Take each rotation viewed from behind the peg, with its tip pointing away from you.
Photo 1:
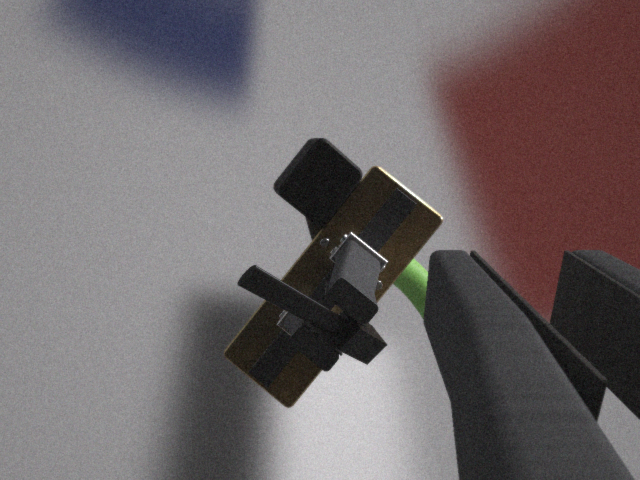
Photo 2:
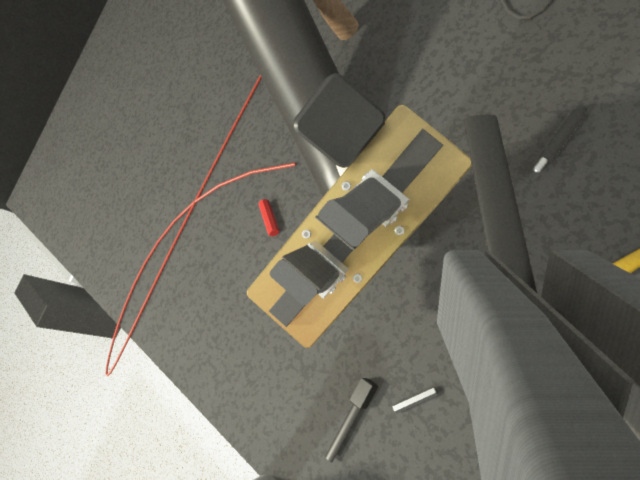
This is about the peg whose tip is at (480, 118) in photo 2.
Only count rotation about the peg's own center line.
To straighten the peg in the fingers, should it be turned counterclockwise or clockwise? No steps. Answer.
clockwise
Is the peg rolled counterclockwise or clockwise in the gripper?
counterclockwise
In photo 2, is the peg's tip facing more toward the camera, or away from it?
away
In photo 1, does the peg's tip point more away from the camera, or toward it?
toward
